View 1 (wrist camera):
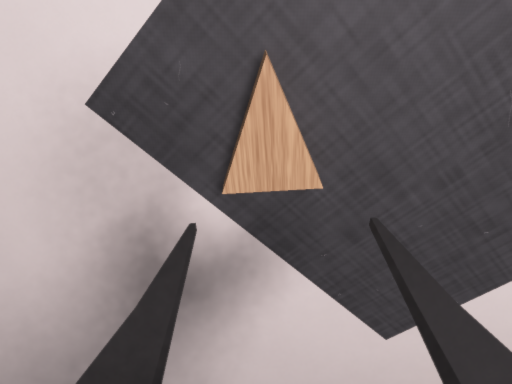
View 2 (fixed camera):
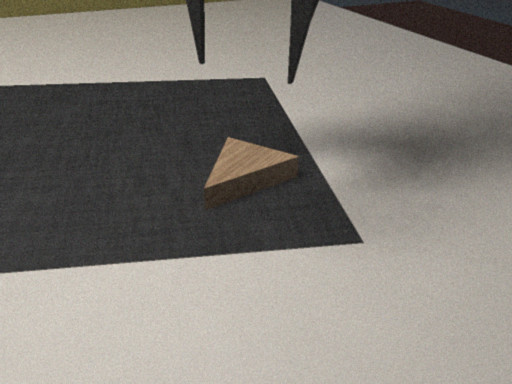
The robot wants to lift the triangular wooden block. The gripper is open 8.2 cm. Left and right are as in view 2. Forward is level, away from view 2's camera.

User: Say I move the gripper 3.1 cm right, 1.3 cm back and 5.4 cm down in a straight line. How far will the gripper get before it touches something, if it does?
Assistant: All the way
